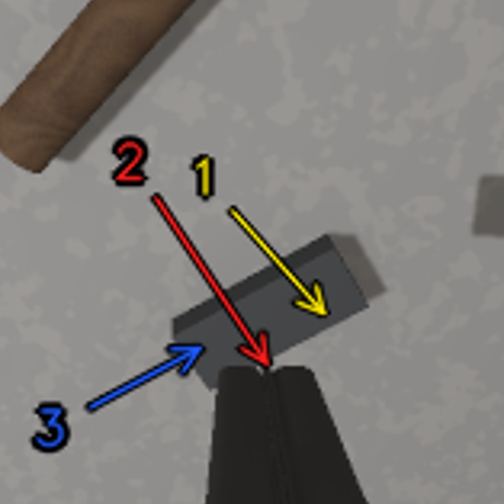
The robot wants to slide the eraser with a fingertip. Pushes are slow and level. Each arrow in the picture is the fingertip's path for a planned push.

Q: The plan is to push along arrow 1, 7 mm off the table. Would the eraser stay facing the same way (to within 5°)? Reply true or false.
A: false
